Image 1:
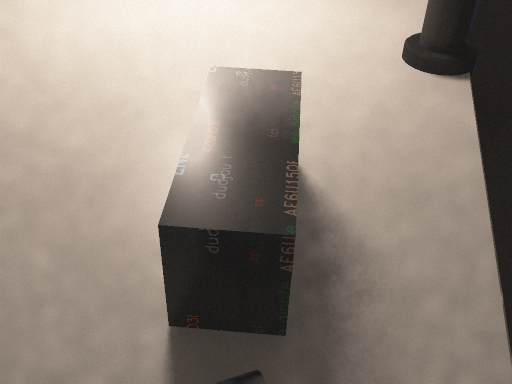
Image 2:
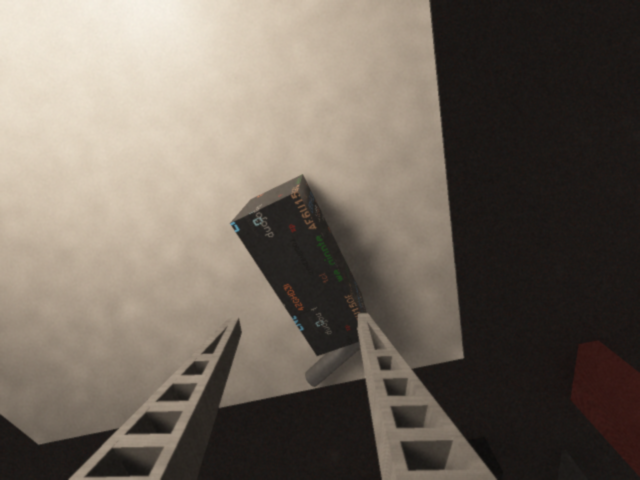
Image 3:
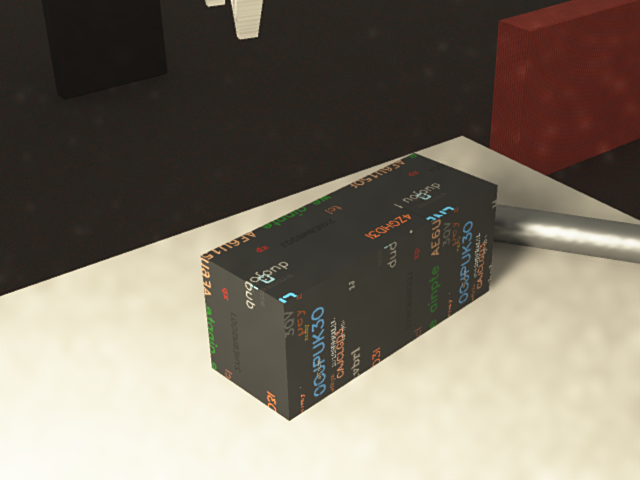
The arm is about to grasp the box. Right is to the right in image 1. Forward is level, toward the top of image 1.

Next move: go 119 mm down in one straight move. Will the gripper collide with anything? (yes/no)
no
